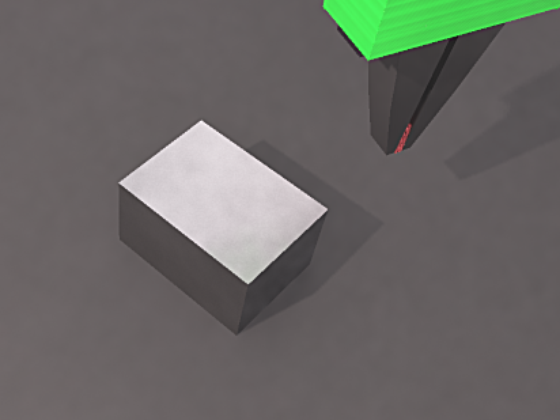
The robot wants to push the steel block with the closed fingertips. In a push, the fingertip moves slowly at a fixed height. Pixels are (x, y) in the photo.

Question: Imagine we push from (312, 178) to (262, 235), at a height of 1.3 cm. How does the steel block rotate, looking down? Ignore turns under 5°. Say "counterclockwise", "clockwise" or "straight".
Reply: clockwise
